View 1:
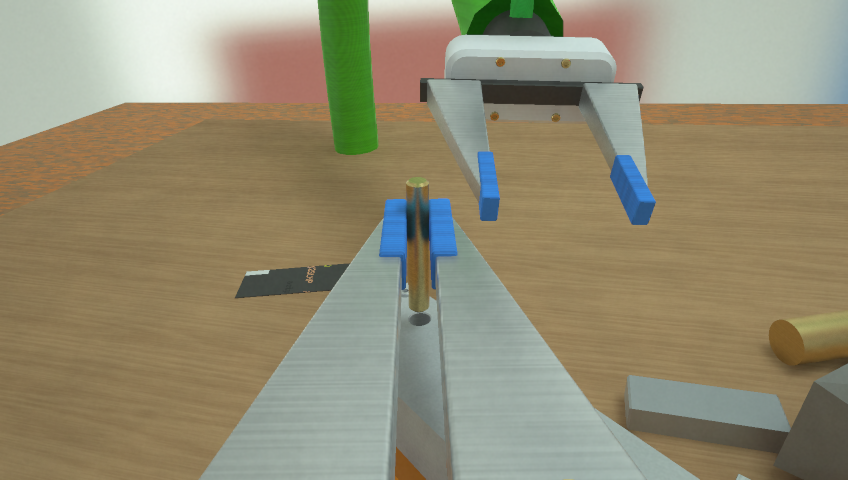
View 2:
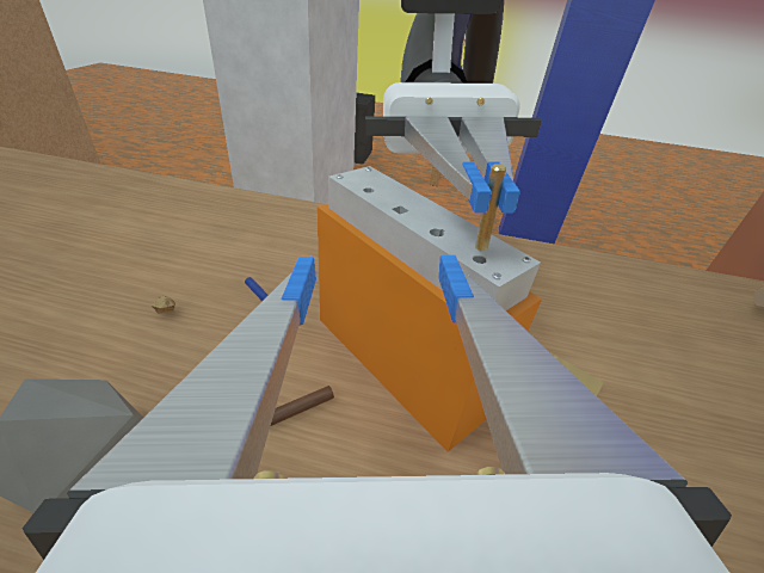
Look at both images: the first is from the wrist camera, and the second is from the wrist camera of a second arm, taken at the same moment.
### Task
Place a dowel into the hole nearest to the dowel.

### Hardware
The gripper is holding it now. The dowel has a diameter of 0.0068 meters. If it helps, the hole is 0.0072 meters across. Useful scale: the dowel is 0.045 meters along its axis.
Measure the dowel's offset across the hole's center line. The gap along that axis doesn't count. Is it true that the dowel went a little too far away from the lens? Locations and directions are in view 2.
Yes
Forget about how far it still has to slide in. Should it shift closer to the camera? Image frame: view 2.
Yes
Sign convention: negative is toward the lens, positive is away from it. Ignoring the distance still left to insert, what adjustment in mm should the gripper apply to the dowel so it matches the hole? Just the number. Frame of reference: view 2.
-1.4
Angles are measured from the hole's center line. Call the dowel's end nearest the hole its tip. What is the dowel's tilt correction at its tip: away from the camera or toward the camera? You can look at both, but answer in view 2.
The tip needs 2° toward the camera.
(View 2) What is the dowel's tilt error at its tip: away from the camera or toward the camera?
The tip is off by 2° away from the camera.
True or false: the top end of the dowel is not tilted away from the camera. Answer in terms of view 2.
True
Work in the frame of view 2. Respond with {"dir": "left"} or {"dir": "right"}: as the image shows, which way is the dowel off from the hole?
{"dir": "left"}
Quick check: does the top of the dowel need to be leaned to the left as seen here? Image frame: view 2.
No.
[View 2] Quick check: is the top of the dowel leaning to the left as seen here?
Yes.
